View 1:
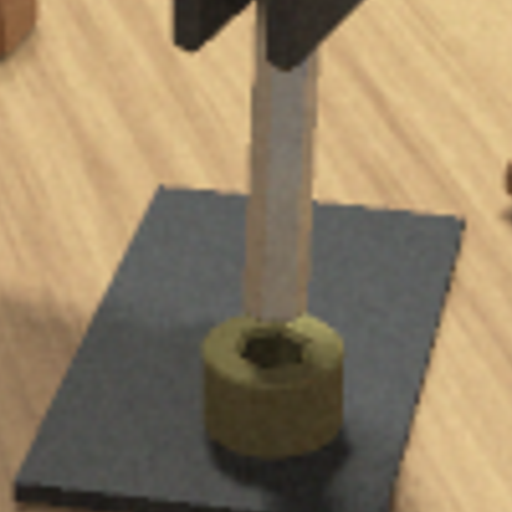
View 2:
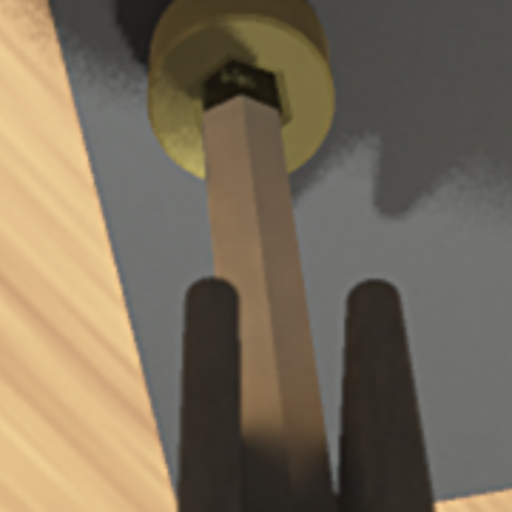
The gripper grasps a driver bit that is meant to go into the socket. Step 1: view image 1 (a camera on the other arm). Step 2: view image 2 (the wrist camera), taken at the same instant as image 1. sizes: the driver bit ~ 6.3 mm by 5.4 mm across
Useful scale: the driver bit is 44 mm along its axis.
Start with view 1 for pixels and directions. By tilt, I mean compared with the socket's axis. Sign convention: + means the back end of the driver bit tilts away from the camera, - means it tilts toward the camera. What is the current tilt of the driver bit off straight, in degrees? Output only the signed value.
+17
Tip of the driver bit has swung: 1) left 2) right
1
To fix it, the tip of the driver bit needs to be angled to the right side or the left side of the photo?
It needs to be angled to the right side.
